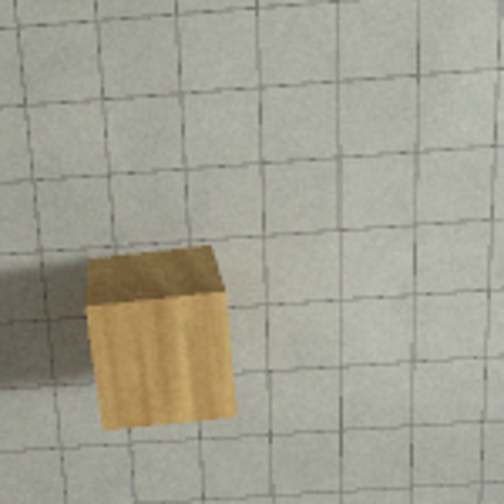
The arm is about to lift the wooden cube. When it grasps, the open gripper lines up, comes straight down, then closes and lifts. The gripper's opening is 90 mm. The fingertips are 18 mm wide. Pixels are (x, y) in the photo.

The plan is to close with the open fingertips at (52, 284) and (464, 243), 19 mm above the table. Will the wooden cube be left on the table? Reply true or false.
true
